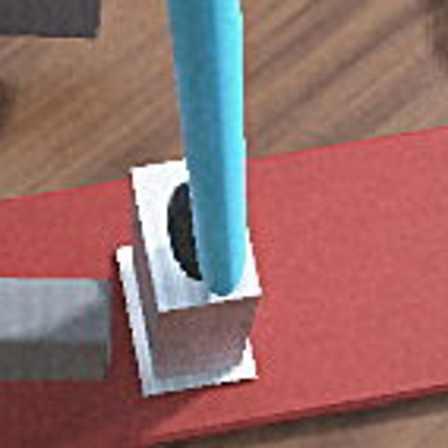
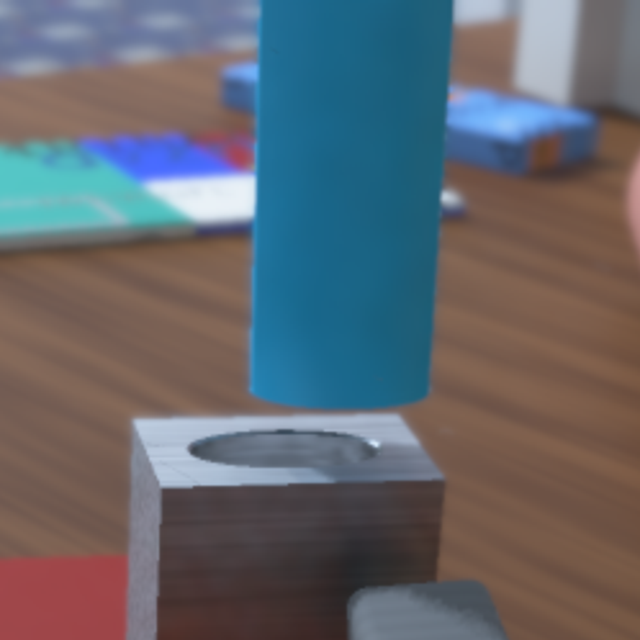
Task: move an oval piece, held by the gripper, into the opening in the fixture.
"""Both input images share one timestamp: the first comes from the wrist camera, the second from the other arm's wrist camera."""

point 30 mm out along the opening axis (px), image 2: (312, 9)
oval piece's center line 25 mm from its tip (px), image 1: (214, 152)
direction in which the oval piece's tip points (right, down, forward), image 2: [-0.01, 0.86, 0.51]
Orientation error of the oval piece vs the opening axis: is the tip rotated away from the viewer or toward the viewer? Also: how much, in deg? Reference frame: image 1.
toward, 1°
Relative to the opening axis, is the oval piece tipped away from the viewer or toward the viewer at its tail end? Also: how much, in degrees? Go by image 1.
away, 1°
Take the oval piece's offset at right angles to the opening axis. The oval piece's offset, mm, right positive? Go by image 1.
3.6 mm
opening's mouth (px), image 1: (195, 230)
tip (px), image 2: (339, 391)
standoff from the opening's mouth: 0.33 cm
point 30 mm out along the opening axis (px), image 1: (208, 118)
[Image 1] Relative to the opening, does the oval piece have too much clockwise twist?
Yes.
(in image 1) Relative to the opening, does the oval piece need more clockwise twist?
No.
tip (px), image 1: (221, 248)
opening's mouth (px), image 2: (285, 448)
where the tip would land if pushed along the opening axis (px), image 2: (336, 435)
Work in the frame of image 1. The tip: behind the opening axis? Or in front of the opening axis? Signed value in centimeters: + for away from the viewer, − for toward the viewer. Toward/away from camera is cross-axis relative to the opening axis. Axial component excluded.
-0.32
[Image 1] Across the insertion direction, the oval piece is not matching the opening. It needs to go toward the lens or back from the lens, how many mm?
Back from the lens, 3.2 mm.
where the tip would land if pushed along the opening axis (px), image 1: (220, 258)
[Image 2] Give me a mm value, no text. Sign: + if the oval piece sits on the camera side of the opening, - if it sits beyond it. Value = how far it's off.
-3.3
